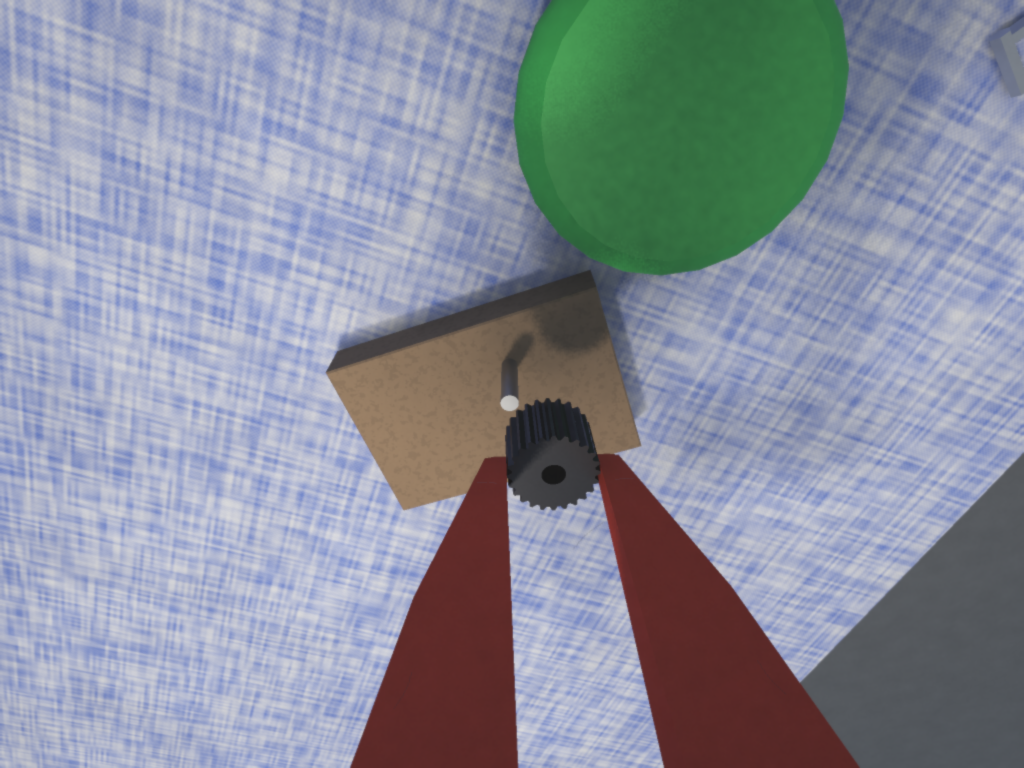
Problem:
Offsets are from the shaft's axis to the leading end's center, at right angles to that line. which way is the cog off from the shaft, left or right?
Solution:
right

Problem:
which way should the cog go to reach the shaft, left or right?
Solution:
left

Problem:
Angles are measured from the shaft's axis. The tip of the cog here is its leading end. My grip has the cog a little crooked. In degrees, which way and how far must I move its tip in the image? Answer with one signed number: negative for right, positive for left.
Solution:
-2°
